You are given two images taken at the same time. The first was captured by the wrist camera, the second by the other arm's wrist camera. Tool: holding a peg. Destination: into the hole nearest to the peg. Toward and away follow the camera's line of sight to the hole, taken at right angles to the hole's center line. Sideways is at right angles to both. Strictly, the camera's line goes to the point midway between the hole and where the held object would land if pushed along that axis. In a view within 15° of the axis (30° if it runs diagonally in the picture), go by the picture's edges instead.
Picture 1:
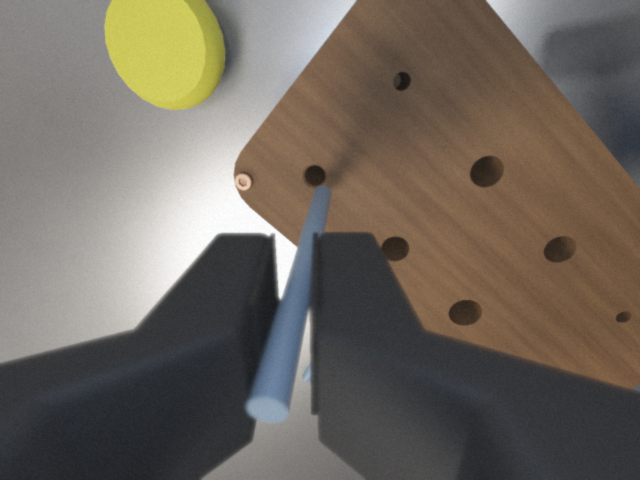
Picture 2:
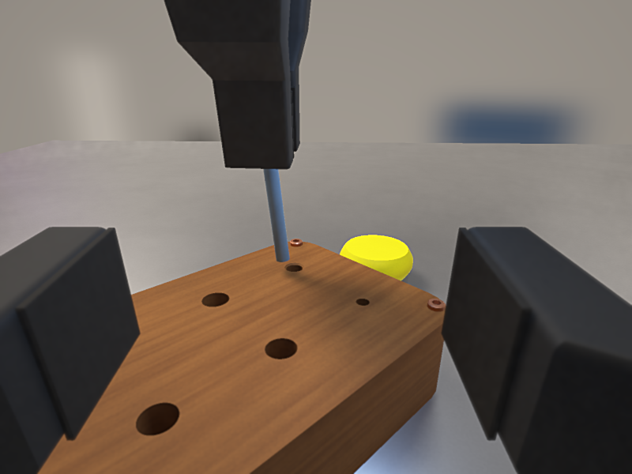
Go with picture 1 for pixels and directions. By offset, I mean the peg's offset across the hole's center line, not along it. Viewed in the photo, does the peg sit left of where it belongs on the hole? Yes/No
No

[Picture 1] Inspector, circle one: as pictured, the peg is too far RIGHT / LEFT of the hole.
Right

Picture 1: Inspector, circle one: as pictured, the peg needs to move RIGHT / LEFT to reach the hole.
Left

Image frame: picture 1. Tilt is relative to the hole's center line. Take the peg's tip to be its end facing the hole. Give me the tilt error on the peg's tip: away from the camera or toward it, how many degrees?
Toward the camera, 5°

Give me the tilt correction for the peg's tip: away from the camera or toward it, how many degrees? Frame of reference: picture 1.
Away from the camera, 5°

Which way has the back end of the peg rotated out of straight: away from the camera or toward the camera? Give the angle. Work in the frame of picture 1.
Away from the camera, 5°

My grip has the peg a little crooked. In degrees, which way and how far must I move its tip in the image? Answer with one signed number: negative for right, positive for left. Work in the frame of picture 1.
-3°

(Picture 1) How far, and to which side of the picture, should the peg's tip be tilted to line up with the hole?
3° to the right

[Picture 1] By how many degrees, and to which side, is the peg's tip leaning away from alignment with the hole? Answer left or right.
3 degrees, left

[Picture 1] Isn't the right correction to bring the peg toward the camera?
Yes

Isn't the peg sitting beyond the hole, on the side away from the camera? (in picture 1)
Yes
